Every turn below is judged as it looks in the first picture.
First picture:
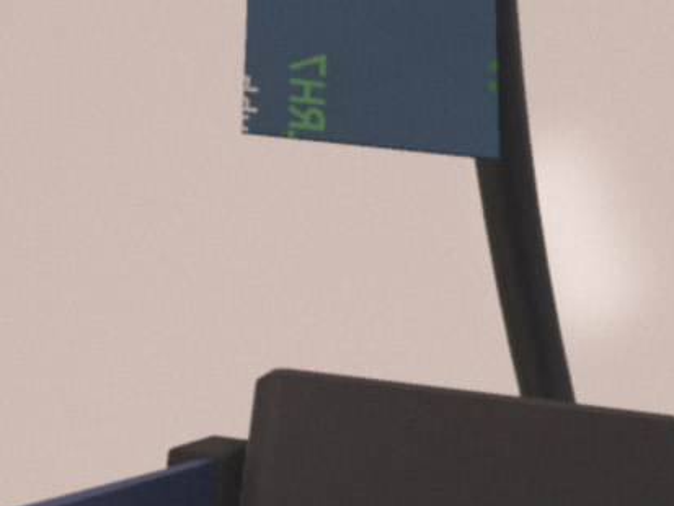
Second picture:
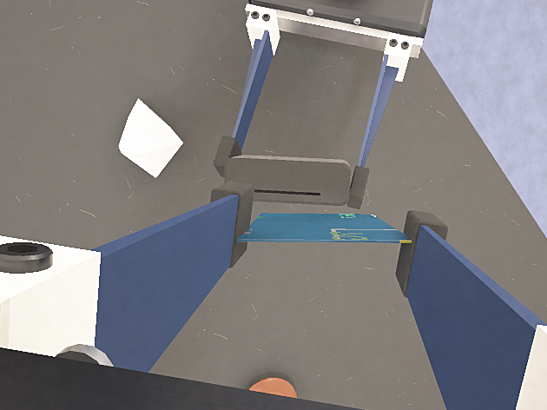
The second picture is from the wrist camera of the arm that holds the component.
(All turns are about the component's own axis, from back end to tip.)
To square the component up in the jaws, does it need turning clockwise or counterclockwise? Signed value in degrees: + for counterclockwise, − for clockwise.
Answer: +8
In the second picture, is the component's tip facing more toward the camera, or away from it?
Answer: Away
